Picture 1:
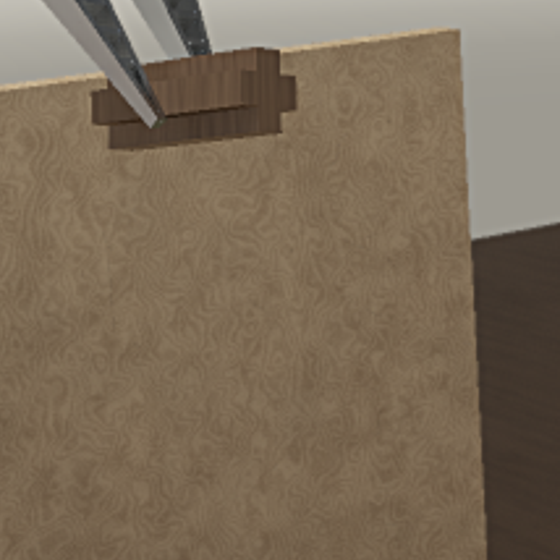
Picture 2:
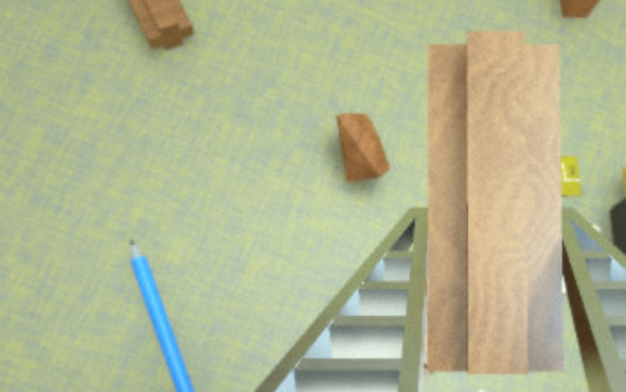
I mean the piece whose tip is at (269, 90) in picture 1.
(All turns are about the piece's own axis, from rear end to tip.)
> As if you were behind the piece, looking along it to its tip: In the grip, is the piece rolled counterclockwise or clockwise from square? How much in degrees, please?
0°
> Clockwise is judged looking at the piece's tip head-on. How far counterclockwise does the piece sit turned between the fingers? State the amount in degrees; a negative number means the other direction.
0
